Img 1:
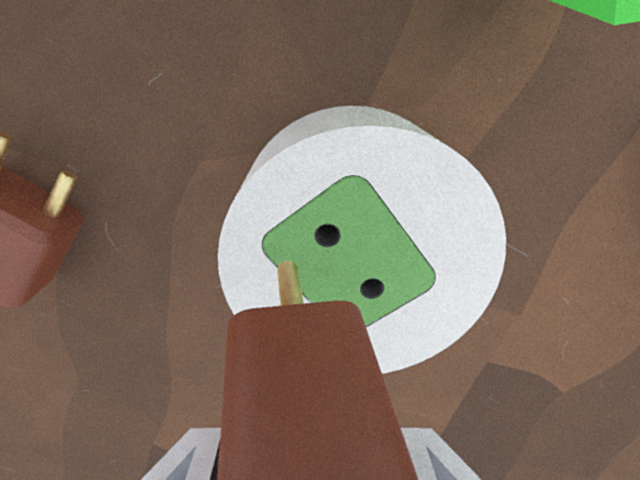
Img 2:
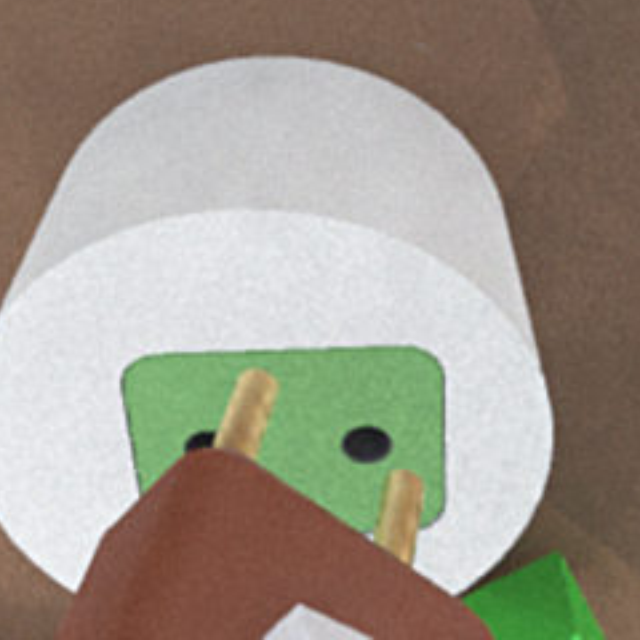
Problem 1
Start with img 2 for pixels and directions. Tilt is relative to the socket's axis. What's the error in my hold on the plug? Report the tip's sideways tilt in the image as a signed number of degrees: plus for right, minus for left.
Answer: 11°

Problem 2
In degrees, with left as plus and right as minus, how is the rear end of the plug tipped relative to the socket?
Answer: +11°

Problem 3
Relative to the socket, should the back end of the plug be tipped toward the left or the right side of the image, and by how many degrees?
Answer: Toward the right side, 11 degrees

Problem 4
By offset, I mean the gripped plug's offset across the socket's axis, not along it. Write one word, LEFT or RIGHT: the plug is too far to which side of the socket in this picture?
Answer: RIGHT

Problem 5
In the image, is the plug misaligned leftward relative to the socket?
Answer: No

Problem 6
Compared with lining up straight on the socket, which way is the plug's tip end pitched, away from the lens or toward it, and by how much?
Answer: Toward the lens, 2°

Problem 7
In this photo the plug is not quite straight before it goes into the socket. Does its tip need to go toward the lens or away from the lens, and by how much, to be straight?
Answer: Away from the lens, 2°

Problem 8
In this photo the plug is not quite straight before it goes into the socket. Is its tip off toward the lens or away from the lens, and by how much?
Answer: Toward the lens, 2°

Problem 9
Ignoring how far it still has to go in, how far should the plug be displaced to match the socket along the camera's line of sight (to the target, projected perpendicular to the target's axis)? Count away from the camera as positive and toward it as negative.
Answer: +14 mm

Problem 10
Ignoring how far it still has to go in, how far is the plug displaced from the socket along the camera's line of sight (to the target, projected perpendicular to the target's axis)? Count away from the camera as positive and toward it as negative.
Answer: -14 mm

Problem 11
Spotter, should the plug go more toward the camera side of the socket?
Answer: No

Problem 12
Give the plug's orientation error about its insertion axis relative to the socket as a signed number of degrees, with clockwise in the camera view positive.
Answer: 38°

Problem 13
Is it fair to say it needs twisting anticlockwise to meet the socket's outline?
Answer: Yes

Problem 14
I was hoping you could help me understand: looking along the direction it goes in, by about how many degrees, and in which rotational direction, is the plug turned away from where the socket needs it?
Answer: 38° clockwise
